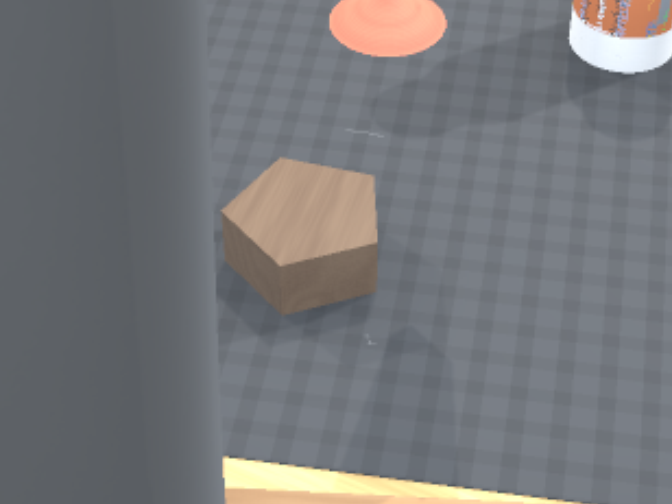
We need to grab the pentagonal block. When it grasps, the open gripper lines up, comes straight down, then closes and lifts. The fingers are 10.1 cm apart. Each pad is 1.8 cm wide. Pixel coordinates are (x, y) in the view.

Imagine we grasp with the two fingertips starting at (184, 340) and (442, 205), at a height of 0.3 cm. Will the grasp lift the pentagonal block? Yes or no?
Yes
